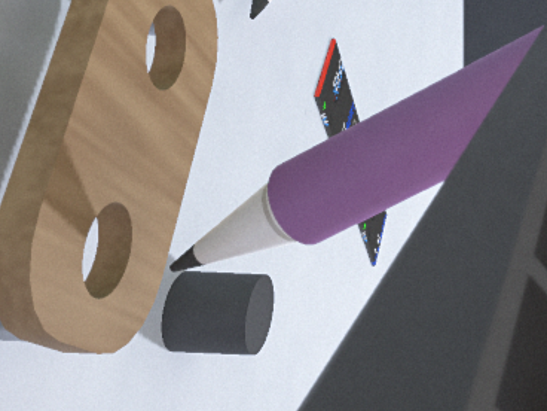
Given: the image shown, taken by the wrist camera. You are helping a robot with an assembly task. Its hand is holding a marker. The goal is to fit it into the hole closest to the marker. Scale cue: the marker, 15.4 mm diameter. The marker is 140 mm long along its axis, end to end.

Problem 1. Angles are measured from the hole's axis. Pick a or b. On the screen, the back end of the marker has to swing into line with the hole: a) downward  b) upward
a
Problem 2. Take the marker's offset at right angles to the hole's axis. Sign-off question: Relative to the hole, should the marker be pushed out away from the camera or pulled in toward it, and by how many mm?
In toward the camera, 8.0 mm
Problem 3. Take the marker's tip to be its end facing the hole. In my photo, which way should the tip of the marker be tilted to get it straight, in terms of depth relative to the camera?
Toward the camera
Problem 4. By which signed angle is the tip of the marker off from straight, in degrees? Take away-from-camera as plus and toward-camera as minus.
+25°
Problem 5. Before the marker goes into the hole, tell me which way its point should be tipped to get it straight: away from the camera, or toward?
Toward
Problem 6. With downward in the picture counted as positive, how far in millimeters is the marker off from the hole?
+2.6 mm
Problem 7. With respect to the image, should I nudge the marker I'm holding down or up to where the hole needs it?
up
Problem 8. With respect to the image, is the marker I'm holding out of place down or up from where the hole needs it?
down
